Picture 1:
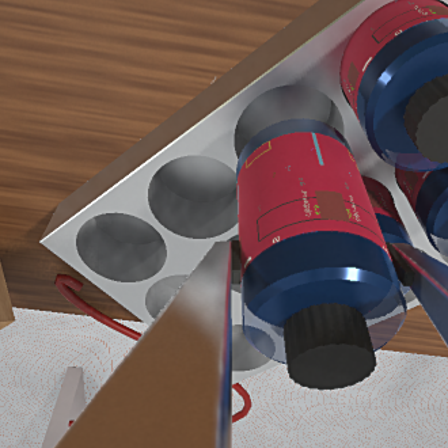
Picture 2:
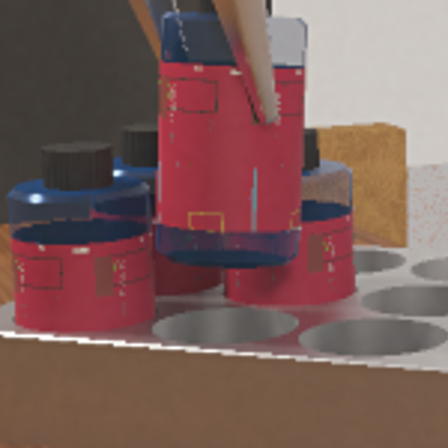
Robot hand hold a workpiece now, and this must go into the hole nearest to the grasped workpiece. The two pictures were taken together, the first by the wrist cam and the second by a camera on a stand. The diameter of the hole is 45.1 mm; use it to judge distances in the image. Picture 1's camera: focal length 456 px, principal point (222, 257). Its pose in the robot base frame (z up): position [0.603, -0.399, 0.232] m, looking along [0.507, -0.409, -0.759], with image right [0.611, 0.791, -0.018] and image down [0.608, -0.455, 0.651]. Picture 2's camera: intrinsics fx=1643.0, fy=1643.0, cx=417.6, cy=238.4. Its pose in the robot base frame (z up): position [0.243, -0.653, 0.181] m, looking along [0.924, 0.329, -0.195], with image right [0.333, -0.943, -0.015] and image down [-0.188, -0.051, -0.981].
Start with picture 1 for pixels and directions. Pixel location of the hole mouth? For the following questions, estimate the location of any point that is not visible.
(288, 139)
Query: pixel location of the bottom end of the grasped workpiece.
(293, 168)
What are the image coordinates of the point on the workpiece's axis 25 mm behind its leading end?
(301, 210)
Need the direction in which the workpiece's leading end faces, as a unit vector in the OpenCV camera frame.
[0.00, -0.71, 0.70]
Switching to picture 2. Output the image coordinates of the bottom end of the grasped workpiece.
(227, 258)
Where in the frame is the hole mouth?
(225, 325)
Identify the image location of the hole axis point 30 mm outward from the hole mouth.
(221, 229)
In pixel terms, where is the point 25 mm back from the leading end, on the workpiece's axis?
(230, 176)
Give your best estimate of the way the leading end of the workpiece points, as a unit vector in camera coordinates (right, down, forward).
[-0.05, 0.99, 0.13]
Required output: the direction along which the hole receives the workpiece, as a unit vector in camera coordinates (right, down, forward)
[0.01, 0.98, 0.19]
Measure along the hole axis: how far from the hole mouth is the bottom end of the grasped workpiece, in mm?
20.9 mm
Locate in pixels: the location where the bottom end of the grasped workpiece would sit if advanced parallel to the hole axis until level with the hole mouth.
(229, 324)
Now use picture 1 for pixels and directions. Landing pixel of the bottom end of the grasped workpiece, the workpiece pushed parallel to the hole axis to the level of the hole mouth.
(288, 143)
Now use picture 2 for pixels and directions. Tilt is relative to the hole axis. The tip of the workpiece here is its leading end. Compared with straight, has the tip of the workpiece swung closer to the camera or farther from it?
closer
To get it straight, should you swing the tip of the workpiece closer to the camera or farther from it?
farther
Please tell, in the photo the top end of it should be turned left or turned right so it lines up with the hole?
left
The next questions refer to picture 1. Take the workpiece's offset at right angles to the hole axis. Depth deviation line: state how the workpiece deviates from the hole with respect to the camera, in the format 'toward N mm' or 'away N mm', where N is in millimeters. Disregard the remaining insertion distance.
away 1.4 mm
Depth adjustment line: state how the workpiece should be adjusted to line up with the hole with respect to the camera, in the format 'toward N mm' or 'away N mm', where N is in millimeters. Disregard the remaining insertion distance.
toward 1.4 mm
